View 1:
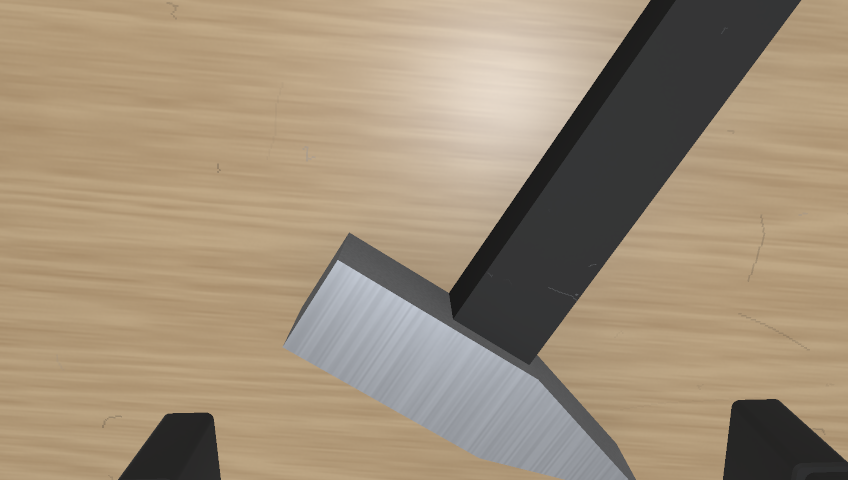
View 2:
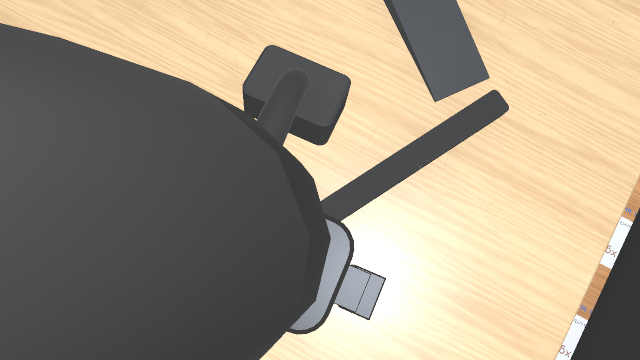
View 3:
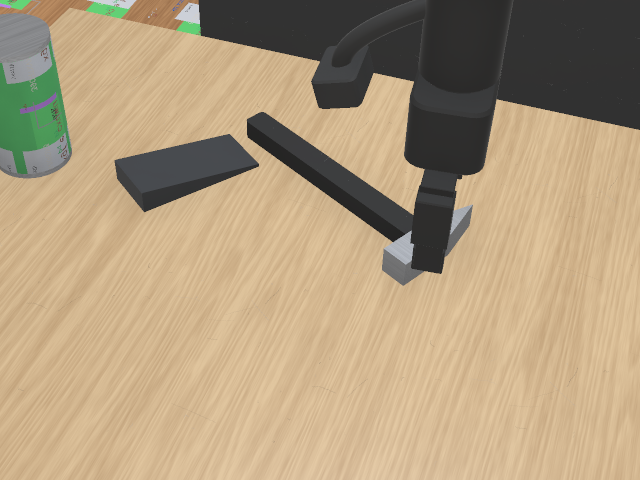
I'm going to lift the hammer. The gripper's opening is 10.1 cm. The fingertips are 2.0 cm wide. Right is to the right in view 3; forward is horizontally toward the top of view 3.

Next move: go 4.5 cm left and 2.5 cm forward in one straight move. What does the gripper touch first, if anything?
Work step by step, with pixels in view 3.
Path of the gripper's tip: [438, 218] to [379, 196]
Height above the table: 4.0 cm to 4.0 cm
Nothing is in the way.
Answer: Nothing
